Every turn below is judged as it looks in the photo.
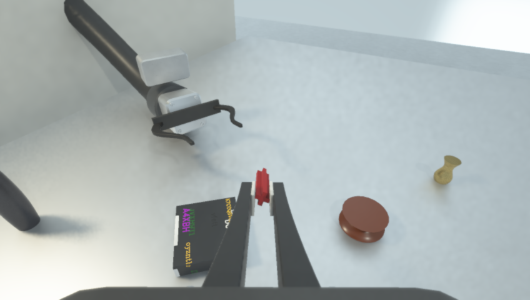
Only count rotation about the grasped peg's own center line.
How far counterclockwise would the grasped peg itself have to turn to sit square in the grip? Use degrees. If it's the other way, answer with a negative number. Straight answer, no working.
21.4
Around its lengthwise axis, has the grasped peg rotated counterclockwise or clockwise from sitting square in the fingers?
Clockwise
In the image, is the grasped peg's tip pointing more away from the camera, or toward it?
Away
